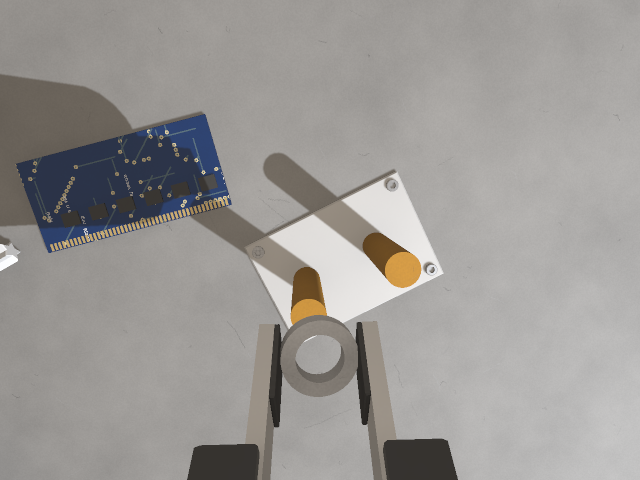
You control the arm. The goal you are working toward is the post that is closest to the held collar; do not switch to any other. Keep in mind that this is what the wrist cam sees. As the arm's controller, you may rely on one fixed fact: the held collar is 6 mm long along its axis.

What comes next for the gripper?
Swing the held collar's back end 4.7° to the left and 2.4° away from the viewer, pivoting on its leading end. Move the held collar 2.2 mm to the left and 2.7 mm toward the viewer. Then guide it straight on.
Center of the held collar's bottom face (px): [317, 351]
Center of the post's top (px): [308, 316]
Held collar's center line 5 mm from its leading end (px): [319, 357]
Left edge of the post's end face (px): [290, 318]
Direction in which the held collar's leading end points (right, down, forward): [-0.12, -0.10, 0.99]
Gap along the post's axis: 26.5 mm
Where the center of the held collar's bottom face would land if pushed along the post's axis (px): [315, 322]
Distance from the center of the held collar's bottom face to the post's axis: 3.5 mm
